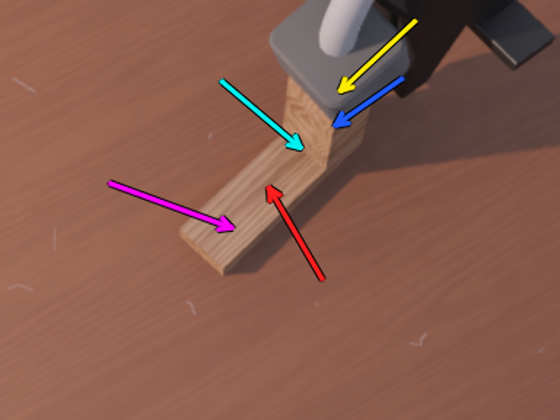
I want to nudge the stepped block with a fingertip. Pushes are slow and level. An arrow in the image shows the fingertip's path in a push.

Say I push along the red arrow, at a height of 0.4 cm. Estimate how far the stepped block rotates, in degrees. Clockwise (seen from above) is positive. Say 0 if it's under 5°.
34
